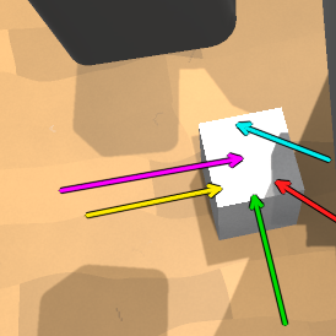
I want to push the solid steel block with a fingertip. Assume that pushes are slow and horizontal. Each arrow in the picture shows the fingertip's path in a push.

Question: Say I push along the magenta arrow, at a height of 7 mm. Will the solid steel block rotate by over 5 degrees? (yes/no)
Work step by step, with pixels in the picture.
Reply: The push goes from [61, 190] to [240, 158].
In the picture, it goes mostly right.
The center of mass is at [249, 176]. Projected to the push's height, it's at [248, 184].
The push's line passes above the center of mass.
Pushing right, above the center of mass, turns it clockwise.
Answer: yes
